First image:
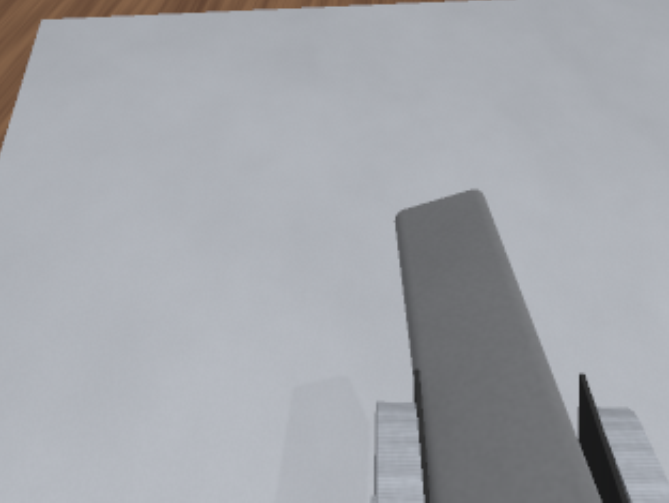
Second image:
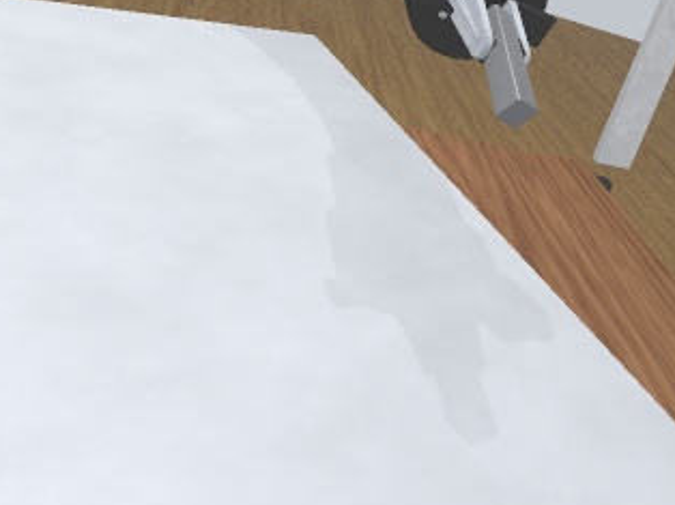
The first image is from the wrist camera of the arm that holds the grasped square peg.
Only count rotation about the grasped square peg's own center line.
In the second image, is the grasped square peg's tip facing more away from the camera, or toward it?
Toward
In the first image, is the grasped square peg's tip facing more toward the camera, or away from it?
Away
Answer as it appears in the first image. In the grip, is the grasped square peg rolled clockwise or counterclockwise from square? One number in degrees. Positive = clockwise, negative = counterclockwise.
-16
